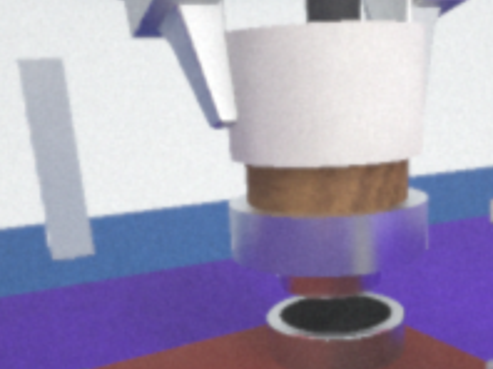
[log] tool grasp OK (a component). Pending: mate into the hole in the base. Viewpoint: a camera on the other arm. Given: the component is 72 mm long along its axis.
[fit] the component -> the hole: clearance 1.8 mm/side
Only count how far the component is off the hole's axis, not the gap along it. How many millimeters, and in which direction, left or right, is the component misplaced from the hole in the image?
1.4 mm, left
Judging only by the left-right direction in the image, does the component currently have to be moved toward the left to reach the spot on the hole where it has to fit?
No
